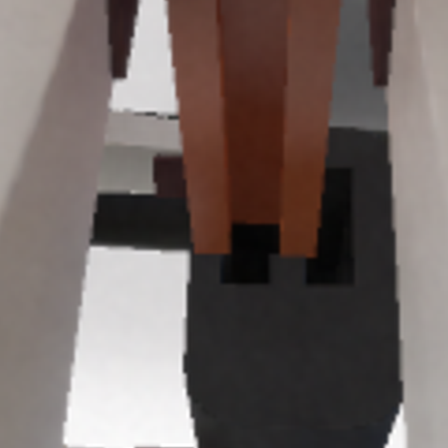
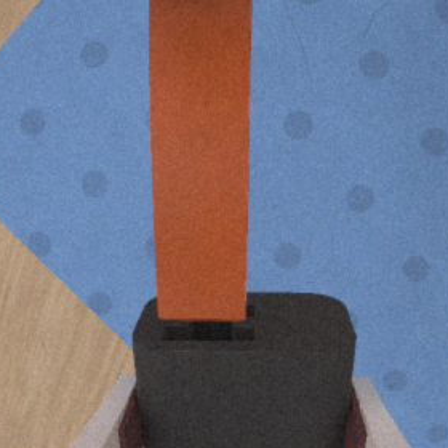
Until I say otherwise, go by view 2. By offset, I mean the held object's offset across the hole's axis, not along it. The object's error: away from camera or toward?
Toward the camera.

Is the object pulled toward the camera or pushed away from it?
pulled

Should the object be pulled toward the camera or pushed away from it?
pushed

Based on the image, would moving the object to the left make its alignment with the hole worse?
Yes

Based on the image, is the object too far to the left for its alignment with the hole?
Yes

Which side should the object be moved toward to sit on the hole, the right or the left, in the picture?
right
